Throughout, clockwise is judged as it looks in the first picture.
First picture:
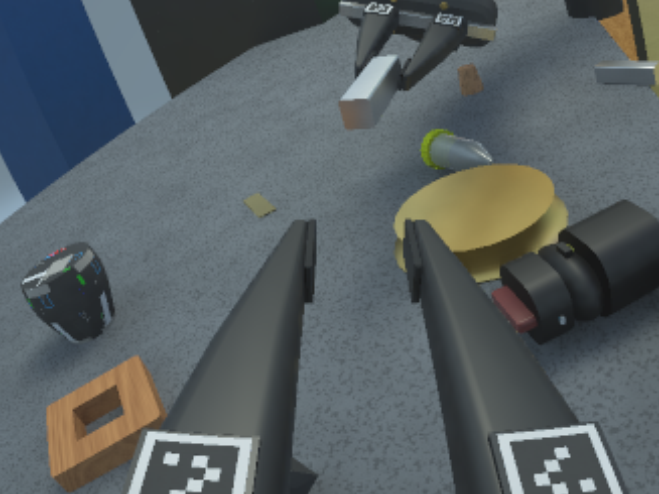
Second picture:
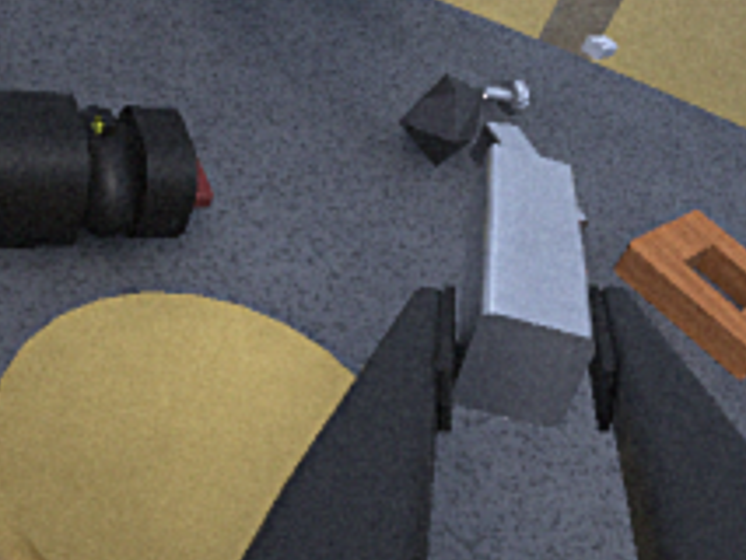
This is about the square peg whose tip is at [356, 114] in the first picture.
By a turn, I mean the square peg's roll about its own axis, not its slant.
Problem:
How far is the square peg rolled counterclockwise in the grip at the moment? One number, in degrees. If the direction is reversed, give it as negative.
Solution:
17
